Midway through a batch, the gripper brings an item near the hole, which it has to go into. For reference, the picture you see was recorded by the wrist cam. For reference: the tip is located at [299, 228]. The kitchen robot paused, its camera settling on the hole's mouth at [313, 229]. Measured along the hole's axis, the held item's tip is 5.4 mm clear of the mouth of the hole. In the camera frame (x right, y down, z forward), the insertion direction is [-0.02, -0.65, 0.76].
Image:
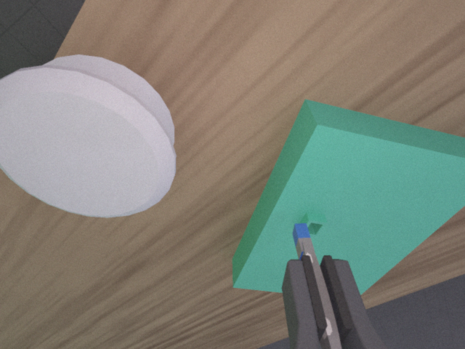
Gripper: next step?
Tilt the item's rear end 2.3° nearer to the camera, pivoting on its tip. Twist it 14.5° clockwise, as seen from its rear end. Move the item 4.6 mm to the right and 9.8 mm further from the camera. Then guide it straight in.
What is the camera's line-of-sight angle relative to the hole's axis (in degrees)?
54.1
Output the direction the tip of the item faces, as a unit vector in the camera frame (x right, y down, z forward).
[-0.05, -0.68, 0.73]
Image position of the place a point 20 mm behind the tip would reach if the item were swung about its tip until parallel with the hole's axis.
[313, 285]
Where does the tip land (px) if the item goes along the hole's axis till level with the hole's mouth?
[295, 215]
